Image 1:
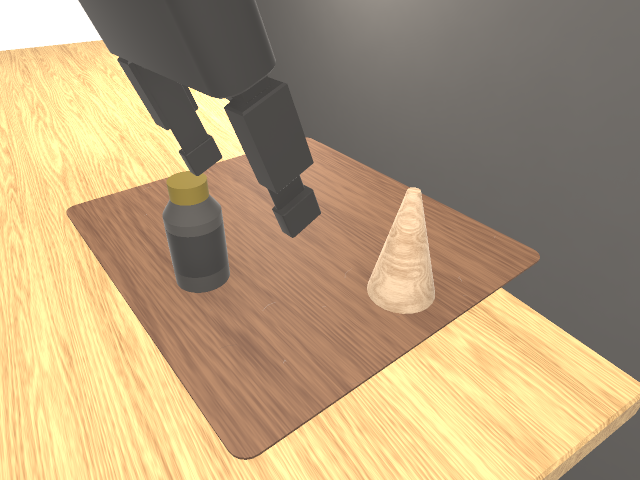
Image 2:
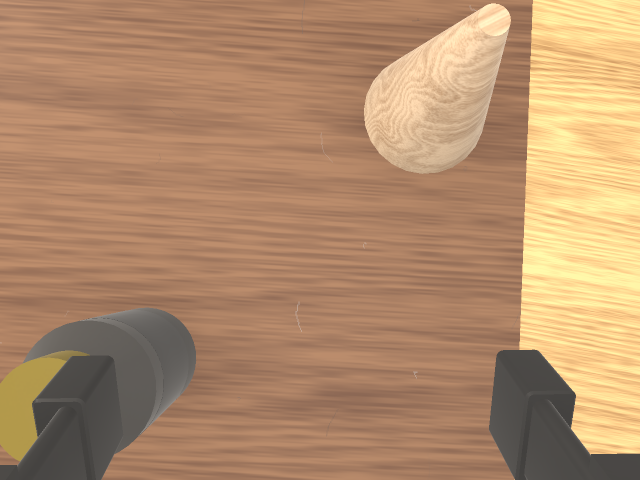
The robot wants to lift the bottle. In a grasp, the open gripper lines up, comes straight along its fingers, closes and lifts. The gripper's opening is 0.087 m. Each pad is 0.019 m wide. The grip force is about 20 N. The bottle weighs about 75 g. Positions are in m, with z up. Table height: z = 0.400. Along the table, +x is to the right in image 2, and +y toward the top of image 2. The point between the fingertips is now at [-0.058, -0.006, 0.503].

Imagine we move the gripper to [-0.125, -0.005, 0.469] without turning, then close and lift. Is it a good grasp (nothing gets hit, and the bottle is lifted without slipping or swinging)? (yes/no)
yes

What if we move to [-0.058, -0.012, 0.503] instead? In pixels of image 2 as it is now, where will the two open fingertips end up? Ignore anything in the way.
[119, 420] and [492, 414]

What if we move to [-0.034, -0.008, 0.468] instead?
[242, 376] and [531, 372]

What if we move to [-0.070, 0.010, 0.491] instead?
[89, 323] and [428, 319]

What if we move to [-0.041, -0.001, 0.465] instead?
[220, 350] and [505, 346]

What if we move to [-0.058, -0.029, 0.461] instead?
[165, 442] and [447, 437]

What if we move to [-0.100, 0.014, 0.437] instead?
[65, 295] and [312, 293]
